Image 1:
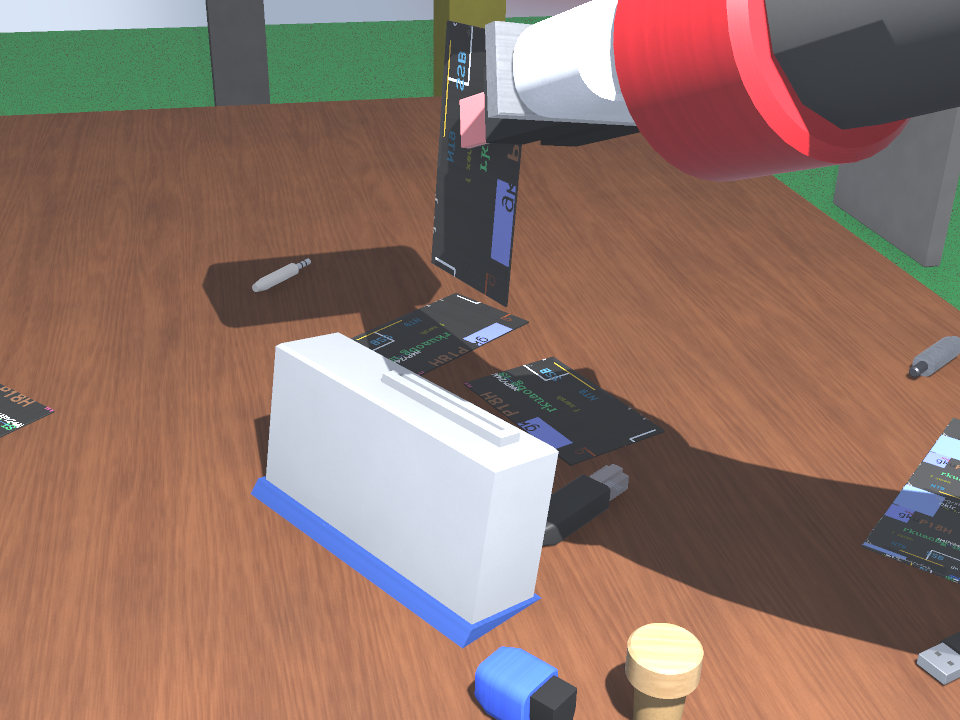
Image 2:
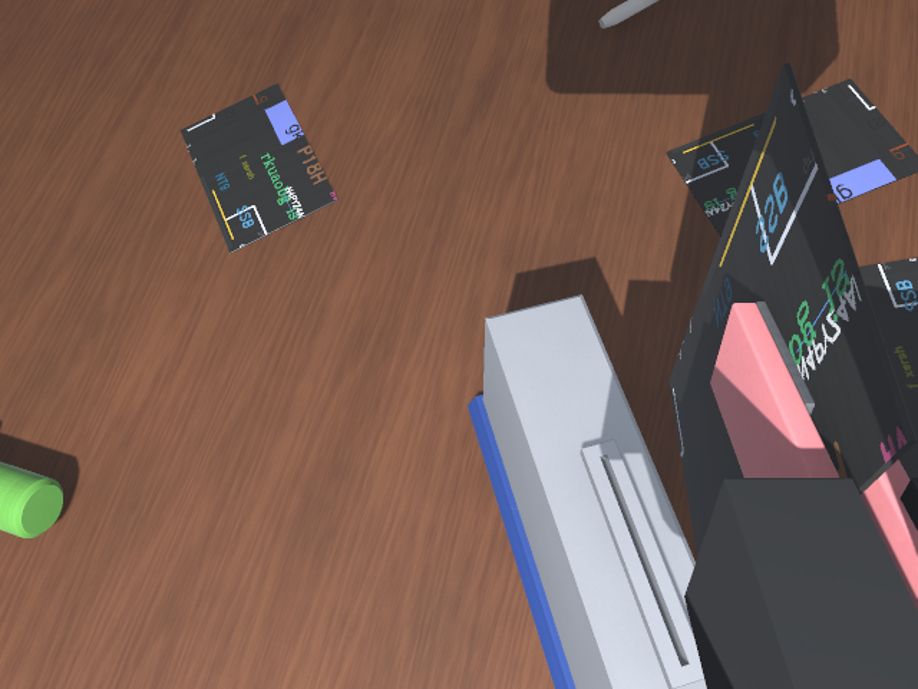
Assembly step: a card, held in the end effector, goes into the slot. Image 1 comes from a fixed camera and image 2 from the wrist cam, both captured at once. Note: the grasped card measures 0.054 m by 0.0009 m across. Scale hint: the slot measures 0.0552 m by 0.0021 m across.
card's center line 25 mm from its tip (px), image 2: [716, 445]
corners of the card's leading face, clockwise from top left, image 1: [432, 264], [435, 264], [505, 305], [502, 306]
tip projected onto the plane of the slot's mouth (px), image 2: [647, 550]
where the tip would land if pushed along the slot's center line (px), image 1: [451, 399]
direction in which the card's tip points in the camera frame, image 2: [0.05, 0.52, 0.85]
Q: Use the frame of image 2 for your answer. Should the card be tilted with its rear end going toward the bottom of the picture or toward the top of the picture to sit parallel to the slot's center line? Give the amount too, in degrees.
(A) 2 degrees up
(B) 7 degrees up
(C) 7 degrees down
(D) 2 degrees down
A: D
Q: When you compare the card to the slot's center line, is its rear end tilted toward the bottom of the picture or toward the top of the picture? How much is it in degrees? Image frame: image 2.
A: 2 degrees up
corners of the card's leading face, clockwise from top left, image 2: [669, 386], [673, 386], [712, 624], [707, 624]
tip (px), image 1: [467, 283]
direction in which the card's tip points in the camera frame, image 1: [-0.08, 0.94, 0.34]
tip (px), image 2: [689, 495]
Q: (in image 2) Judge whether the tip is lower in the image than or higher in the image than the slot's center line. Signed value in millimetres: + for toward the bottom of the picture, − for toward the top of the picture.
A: -0.8
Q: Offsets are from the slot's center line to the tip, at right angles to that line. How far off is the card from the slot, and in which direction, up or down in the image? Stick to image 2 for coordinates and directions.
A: 0.8 mm up
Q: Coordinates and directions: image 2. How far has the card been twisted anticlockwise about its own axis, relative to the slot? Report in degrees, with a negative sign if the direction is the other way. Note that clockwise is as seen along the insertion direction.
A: -16
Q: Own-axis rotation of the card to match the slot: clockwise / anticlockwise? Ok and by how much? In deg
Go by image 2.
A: 16 degrees anticlockwise
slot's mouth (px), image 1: [449, 400]
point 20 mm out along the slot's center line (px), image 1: [455, 349]
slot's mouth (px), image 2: [641, 553]
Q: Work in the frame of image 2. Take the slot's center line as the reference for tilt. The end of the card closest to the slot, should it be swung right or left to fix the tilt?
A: It should be swung left.
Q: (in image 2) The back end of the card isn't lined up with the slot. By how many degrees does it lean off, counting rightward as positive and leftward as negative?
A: -2°
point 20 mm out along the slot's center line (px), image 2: [658, 531]
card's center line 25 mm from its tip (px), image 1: [472, 213]
